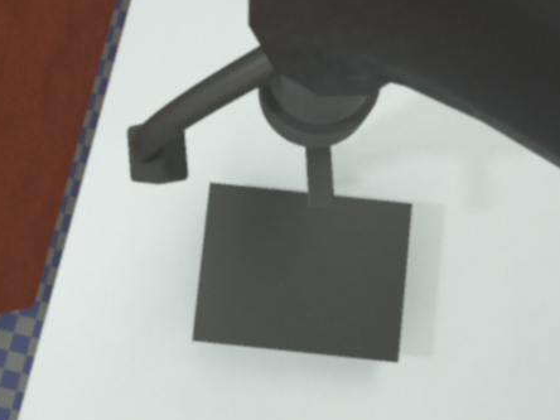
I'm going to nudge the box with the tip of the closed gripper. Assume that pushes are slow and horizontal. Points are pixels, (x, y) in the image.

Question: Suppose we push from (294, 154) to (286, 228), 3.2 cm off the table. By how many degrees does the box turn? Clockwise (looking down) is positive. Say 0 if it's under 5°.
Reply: -10

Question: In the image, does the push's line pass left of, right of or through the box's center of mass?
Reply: Left of it

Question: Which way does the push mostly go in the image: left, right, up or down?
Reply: down
